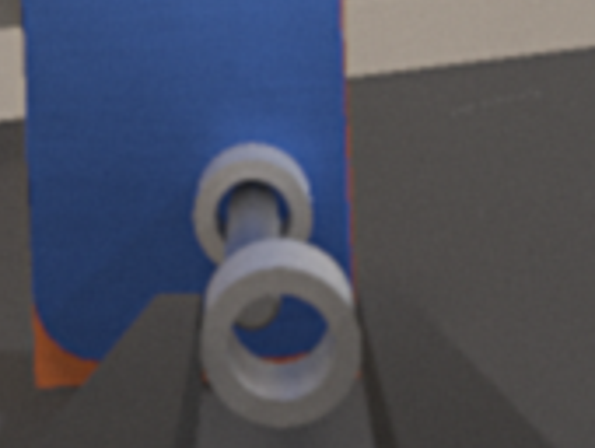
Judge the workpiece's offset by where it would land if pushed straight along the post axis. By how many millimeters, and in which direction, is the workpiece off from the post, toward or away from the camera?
1.4 mm toward the camera
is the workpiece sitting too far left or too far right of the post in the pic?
too far right
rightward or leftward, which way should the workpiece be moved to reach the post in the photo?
leftward
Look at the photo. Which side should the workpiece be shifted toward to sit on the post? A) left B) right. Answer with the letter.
A
